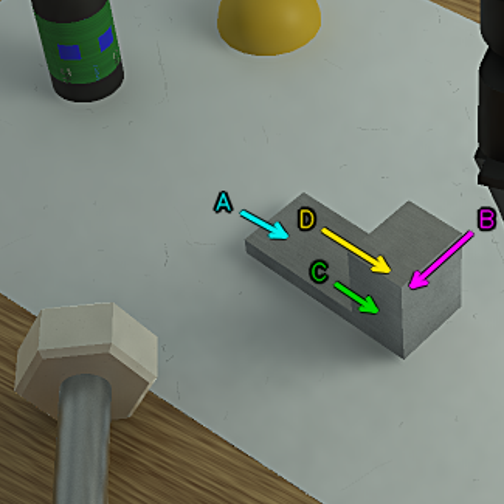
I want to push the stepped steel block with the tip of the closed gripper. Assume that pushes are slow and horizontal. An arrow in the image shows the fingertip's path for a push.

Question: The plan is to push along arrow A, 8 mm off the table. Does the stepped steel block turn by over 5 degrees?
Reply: No
